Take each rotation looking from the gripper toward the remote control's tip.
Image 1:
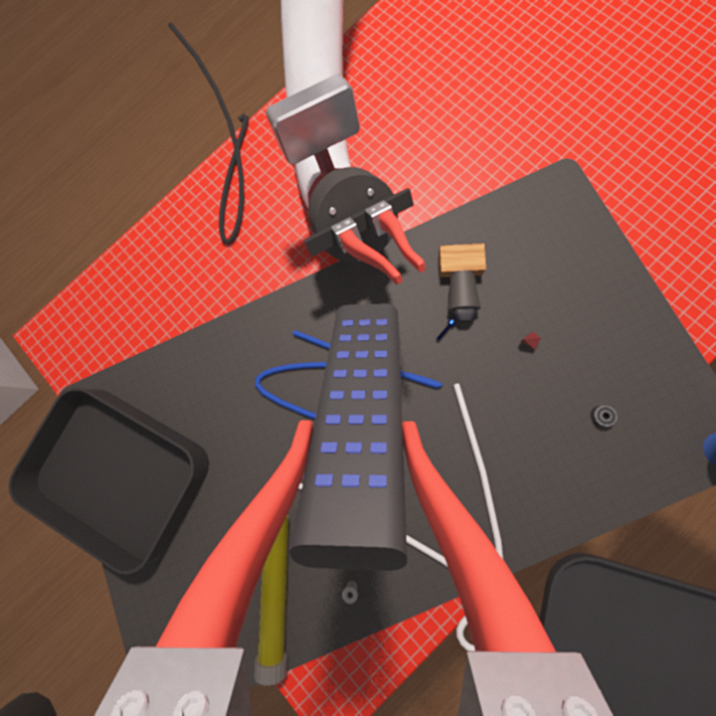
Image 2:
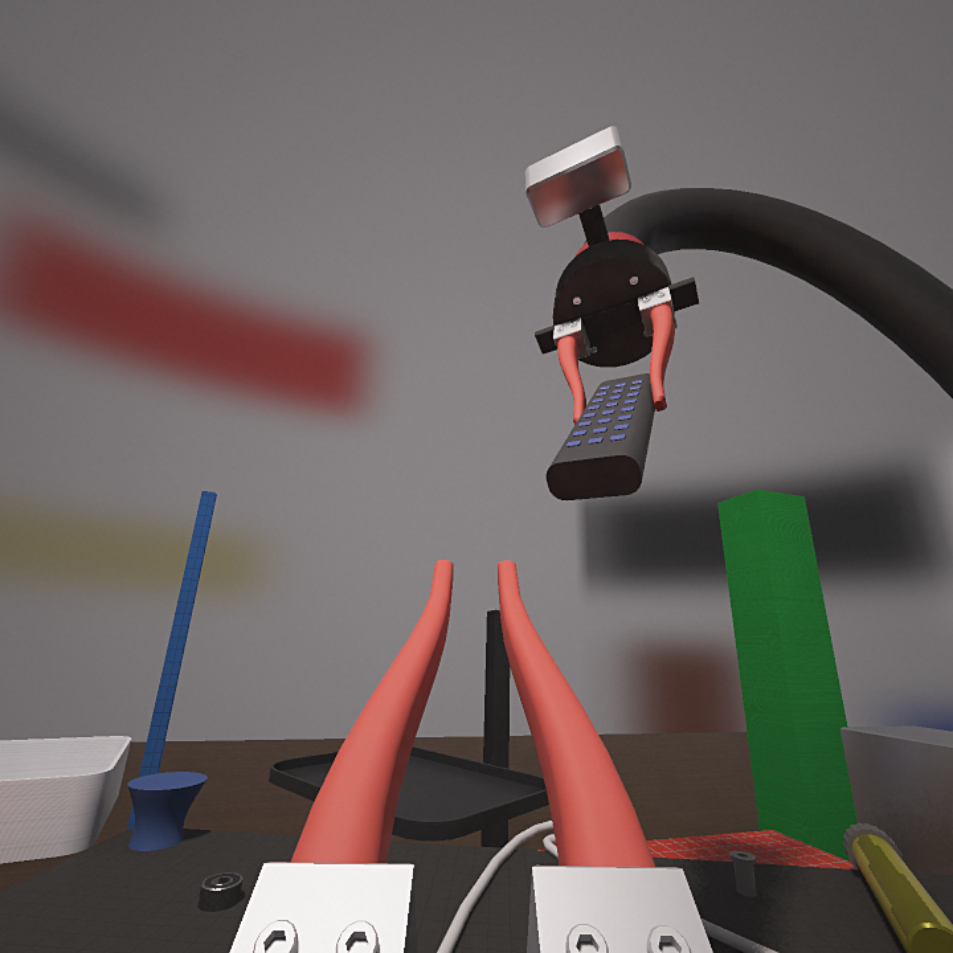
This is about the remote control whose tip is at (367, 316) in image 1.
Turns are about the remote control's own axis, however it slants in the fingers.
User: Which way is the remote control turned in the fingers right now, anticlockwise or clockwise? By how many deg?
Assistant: 5° anticlockwise
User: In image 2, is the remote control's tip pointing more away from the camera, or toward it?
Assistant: toward
